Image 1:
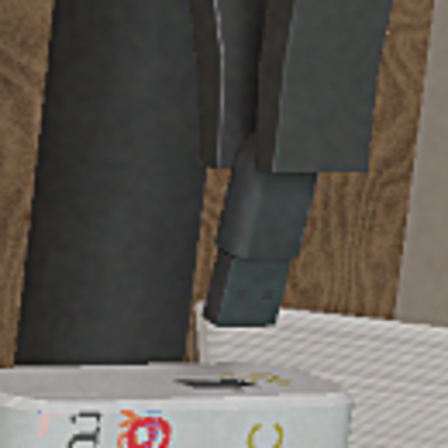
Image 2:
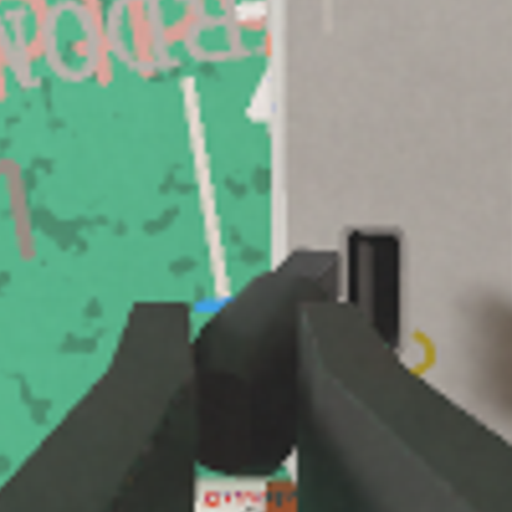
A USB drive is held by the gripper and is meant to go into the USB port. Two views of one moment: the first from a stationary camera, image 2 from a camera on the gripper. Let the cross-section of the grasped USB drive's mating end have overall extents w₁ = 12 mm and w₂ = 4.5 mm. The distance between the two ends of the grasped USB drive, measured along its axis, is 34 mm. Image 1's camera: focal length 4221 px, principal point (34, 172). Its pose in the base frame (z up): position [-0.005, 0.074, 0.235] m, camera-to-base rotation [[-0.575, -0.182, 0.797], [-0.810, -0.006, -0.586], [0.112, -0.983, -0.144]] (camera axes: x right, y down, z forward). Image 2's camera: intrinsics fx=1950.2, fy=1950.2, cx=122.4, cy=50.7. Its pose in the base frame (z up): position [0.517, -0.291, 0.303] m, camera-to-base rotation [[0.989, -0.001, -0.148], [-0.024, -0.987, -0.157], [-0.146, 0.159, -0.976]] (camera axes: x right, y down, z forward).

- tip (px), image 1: (238, 321)
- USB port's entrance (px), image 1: (217, 383)
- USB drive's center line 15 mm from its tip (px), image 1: (260, 234)
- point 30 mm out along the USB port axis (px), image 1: (239, 200)
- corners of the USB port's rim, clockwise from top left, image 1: (176, 381), (238, 379), (258, 386), (195, 388)
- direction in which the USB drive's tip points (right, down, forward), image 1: [-0.21, 0.93, 0.29]
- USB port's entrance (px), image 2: (372, 291)
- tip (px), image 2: (316, 309)
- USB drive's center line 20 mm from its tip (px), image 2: (263, 371)
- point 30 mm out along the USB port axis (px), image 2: (365, 386)
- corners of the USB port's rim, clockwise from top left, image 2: (346, 231), (398, 232), (398, 351), (347, 350)
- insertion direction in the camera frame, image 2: [0.15, -0.16, 0.98]
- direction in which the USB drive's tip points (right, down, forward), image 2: [0.33, -0.15, 0.93]
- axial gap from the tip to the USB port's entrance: 11.3 mm
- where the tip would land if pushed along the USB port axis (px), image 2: (322, 277)
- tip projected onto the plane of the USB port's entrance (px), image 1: (230, 391)
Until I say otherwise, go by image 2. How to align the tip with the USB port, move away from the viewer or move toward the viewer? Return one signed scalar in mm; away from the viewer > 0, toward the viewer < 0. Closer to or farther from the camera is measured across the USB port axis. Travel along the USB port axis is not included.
0.8
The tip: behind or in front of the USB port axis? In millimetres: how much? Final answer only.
0.8 mm in front
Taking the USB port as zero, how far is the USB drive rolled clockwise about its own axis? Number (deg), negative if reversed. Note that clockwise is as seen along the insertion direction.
1
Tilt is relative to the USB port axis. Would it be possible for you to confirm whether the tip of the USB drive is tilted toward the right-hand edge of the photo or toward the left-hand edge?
It is tilted toward the right-hand edge.
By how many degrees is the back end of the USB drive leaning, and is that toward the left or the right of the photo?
11°, toward the left.
